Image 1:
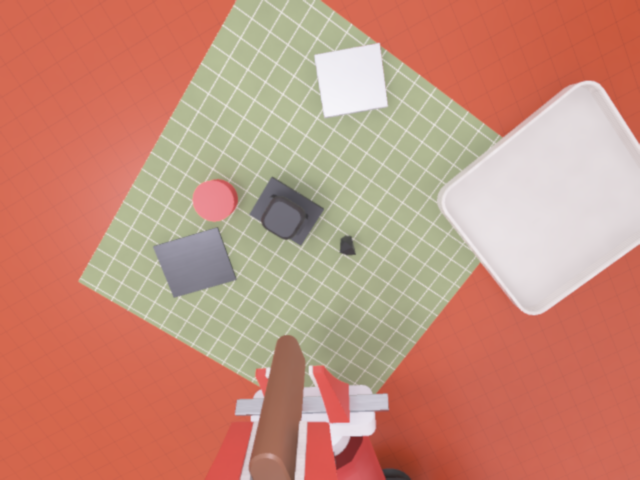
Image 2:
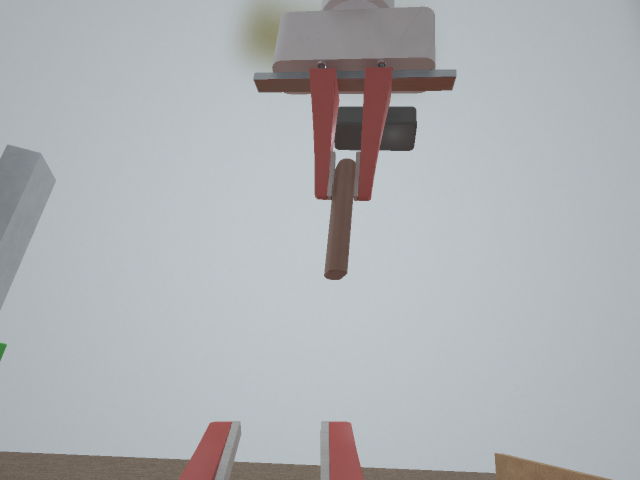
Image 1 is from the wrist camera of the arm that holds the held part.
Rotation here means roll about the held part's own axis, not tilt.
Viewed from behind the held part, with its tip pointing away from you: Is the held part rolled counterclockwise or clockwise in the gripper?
Counterclockwise

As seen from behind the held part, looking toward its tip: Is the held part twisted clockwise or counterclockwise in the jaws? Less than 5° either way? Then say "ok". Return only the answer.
Counterclockwise

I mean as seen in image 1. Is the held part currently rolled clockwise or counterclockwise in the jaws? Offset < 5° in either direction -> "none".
Counterclockwise
